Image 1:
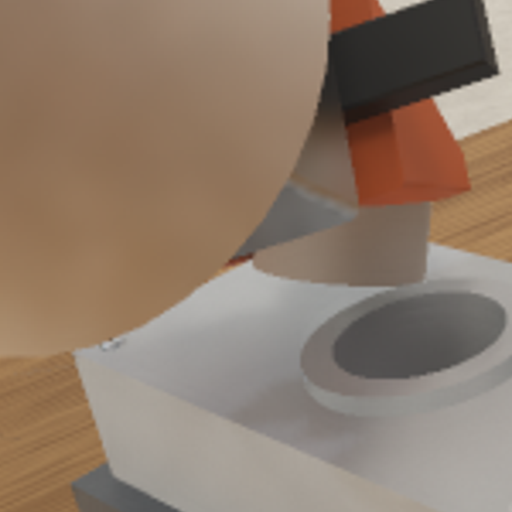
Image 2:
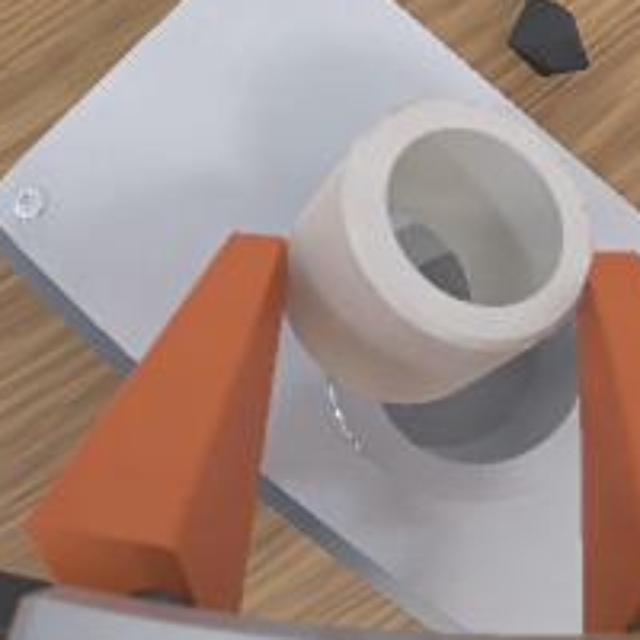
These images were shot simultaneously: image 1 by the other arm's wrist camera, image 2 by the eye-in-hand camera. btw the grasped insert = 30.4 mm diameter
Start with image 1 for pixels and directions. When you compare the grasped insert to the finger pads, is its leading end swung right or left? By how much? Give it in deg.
left, 24°
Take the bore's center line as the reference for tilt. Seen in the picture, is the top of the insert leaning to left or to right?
right
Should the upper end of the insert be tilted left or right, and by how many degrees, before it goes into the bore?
Left, 18 degrees
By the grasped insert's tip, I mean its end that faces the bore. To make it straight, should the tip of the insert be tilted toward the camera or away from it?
The tip should be tilted 14° away from the camera.
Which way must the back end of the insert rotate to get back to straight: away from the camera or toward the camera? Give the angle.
Toward the camera, 14°
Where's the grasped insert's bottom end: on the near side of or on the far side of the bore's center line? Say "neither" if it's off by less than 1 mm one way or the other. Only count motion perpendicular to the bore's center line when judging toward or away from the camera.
far side
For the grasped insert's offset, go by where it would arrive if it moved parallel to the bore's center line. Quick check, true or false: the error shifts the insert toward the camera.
False
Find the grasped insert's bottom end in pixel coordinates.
[339, 270]
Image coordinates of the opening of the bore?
[420, 333]
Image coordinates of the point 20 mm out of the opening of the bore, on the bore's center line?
[396, 229]
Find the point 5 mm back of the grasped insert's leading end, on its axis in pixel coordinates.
[342, 243]
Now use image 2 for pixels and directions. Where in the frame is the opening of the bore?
[481, 356]
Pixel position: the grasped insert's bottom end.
[394, 289]
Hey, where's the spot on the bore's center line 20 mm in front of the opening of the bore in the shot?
[524, 357]
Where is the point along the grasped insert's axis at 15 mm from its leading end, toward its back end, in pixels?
[445, 243]
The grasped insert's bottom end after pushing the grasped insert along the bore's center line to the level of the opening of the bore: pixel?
[382, 292]
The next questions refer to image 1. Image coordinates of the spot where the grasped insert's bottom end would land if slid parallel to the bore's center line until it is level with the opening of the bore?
[351, 319]
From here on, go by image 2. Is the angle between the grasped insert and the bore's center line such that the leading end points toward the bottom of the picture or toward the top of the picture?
down
